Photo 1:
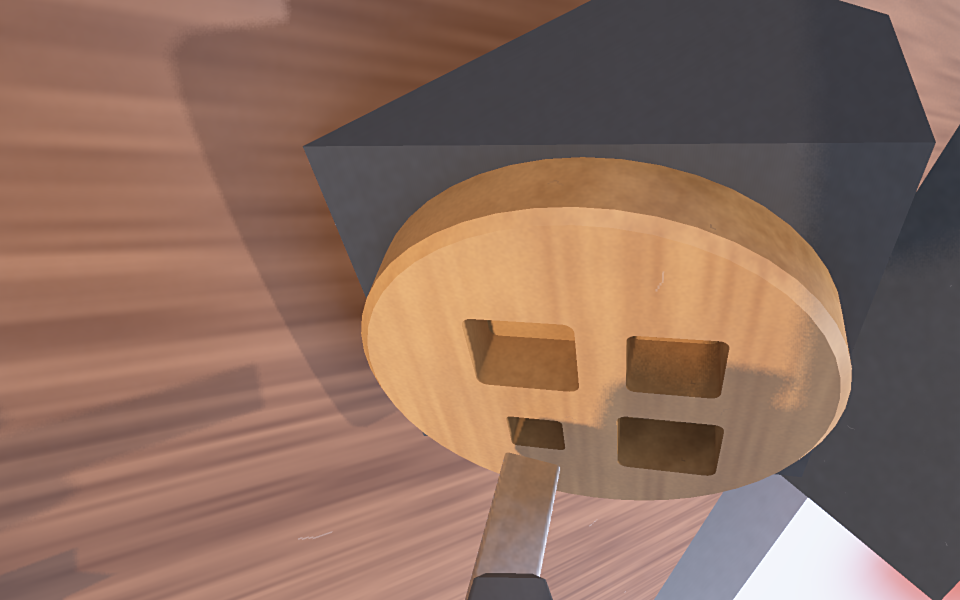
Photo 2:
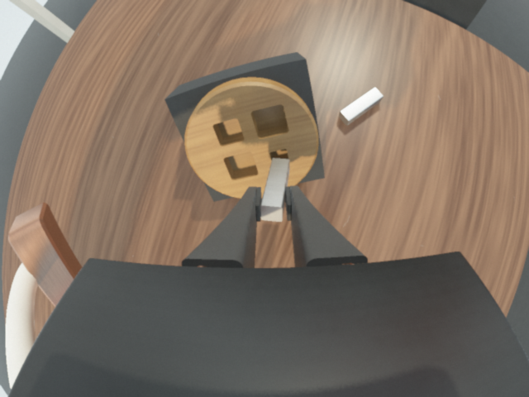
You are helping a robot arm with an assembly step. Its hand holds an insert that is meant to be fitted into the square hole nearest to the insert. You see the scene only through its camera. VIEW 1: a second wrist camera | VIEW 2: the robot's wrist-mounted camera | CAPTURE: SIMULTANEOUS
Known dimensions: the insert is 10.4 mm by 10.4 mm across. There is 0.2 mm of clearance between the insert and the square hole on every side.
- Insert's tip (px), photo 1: [529, 476]
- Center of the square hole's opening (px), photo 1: [536, 433]
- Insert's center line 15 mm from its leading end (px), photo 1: [512, 546]
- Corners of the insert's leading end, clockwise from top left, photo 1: [505, 451], [560, 465], [551, 499], [499, 485]
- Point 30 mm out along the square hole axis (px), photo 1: [508, 589]
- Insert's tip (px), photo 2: [280, 165]
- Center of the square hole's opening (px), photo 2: [279, 157]
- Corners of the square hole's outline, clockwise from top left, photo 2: [269, 152], [286, 148], [289, 163], [273, 166]
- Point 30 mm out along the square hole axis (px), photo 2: [284, 188]
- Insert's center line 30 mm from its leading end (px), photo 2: [273, 201]
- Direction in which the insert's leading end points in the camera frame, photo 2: [0.17, -0.69, 0.70]
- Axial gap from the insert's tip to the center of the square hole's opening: 9 mm
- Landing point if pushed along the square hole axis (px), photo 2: [279, 157]
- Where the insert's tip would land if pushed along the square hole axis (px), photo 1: [536, 433]

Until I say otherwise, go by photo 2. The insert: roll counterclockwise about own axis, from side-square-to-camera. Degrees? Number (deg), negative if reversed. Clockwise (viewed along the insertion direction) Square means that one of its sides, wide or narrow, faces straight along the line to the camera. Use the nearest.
9

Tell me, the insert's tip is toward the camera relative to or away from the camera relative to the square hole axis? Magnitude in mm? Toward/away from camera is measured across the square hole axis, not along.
0 mm

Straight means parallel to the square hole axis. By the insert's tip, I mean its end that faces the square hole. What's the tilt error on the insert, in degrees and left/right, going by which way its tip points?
12° right

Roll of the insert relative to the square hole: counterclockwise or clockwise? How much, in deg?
Clockwise, 12 deg

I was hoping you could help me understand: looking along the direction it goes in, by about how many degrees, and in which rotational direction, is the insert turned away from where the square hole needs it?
12° clockwise

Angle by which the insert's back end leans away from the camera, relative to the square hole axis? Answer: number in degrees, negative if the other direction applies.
1

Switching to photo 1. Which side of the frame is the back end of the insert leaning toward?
Left

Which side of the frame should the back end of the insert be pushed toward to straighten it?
Right
